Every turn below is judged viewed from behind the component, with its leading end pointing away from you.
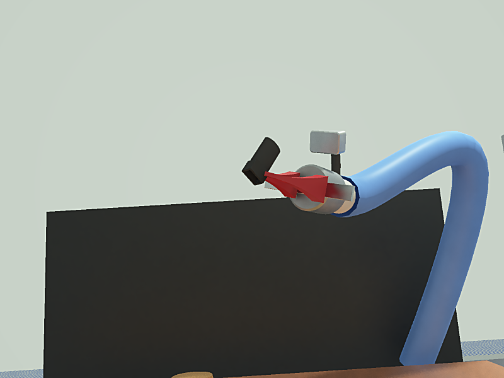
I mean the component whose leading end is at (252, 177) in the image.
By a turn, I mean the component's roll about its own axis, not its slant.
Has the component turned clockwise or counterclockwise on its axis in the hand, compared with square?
clockwise
